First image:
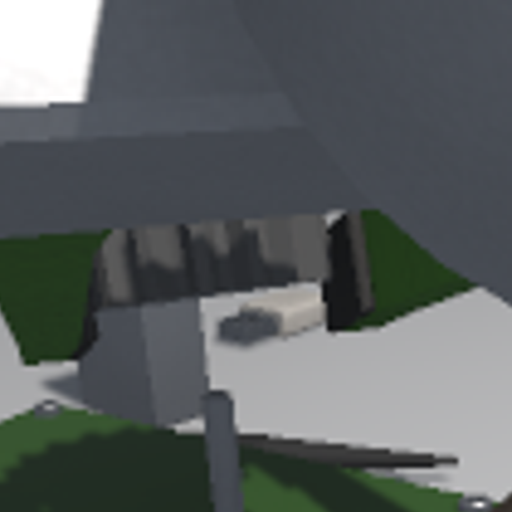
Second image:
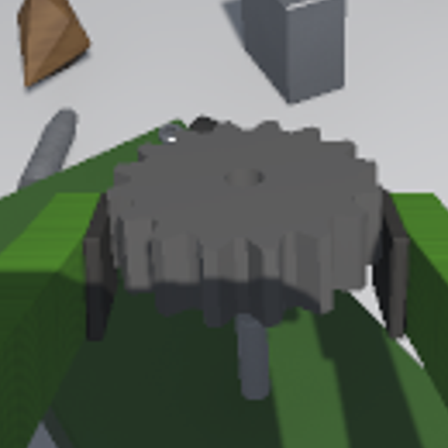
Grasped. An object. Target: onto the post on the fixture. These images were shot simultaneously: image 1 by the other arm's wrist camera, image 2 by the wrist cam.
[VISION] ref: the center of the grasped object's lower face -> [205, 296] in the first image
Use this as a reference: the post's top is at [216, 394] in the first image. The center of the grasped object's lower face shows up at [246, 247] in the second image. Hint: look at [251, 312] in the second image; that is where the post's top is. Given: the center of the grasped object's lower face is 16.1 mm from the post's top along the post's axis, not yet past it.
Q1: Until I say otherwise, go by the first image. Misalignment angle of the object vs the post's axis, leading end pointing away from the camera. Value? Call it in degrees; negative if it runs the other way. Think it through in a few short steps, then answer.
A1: If it were straight, the object would be seen about 76° from end-on
It's seen about 91° from end-on
Its top leans 91 - 76 = 15° farther from the camera, so its leading end points closer to the camera
=> -15
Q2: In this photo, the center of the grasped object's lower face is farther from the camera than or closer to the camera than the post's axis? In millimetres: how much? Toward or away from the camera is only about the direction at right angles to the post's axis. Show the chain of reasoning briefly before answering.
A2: The first image: leading end at [205, 296], post at [216, 394]
The second image: leading end at [246, 247], post at [251, 312]
Let g be the gap along the axis, d the offset away from the first image's camera, and s the offset to the right in the first image
s ≈ 0.1 mm
In the first image it looks 15.2 mm out along the axis: 0.95 g + 0.31 d = 15.2
In the second image it looks 9.9 mm out along the axis: 0.63 g + 0.75 d - 0.21 s = 9.9
Solving: g = 16.1 mm, d = -0.3 mm
=> 0.3 mm closer
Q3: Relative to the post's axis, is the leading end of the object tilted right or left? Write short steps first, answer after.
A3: Leading end at [205, 296]
10 mm back along its center line: [194, 230]
If it were straight, that would be at [198, 231]
The difference has a component of 3.6 px left
At about 6.47 px/mm, that's 3.6 / 6.47 = 0.6 mm
Its top leans asin(0.6 / 10) = 3° that way, so its leading end points right
=> Right
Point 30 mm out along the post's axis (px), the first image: [194, 205]
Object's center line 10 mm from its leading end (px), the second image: [244, 190]
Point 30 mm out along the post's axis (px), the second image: [243, 181]
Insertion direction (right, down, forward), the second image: [0.04, 0.79, 0.61]
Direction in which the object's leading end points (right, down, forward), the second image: [0.04, 0.93, 0.37]
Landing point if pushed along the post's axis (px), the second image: [250, 314]
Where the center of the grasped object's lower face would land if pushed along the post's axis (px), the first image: [216, 394]
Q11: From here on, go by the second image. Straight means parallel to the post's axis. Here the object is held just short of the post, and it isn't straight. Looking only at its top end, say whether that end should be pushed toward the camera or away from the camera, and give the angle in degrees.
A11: Toward the camera, 16°
